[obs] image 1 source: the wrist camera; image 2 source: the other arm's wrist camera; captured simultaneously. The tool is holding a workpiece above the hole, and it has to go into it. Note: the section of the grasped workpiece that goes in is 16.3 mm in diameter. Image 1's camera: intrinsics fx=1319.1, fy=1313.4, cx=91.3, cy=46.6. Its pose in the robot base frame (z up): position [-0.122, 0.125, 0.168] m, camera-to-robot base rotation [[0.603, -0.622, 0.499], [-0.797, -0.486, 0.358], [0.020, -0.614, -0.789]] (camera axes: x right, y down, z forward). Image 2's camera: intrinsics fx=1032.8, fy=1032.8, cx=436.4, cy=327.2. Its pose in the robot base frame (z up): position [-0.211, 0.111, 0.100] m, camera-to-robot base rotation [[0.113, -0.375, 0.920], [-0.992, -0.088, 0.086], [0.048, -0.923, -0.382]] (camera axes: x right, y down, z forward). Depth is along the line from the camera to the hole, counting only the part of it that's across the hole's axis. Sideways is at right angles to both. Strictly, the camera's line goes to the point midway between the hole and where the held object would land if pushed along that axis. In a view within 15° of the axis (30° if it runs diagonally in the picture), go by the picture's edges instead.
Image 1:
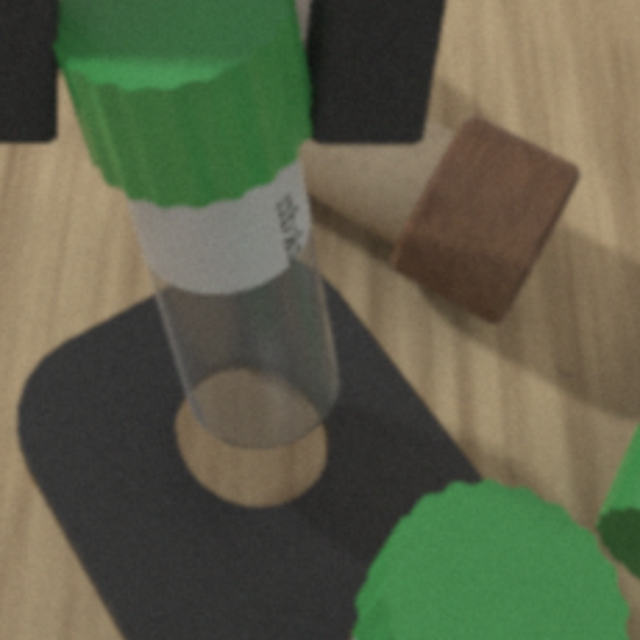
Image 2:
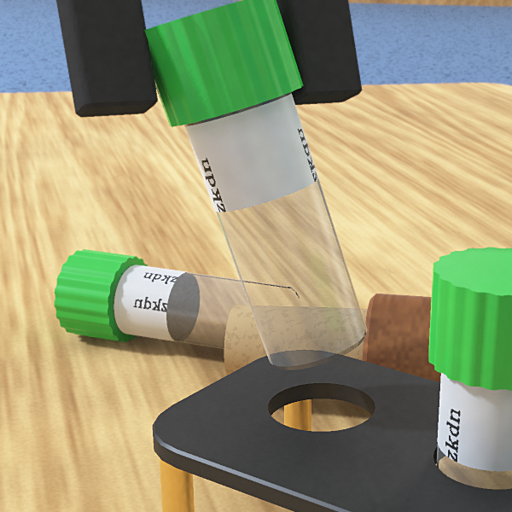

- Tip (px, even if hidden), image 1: (263, 388)
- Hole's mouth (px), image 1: (253, 429)
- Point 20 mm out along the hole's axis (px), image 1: (276, 354)
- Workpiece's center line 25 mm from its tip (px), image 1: (225, 234)
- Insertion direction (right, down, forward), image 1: [-0.02, 0.61, 0.79]
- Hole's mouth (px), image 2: (321, 406)
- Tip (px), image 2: (320, 349)
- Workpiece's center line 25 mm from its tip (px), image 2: (269, 200)
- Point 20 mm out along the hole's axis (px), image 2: (322, 290)
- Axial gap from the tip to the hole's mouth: 9.7 mm
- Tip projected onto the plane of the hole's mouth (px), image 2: (319, 404)
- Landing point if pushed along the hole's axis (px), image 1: (253, 422)

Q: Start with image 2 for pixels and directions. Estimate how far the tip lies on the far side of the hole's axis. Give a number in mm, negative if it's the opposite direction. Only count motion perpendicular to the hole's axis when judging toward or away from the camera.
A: 0.8

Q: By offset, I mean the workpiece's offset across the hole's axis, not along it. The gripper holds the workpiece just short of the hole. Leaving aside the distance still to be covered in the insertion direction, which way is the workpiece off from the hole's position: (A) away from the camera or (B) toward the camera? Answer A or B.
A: A

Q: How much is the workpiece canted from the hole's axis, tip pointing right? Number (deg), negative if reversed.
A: 18

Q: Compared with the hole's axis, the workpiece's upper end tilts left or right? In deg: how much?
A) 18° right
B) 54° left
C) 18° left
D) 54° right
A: C

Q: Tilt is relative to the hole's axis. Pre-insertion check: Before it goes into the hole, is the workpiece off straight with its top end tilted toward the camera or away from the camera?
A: Its top end is tilted 6° away from the camera.
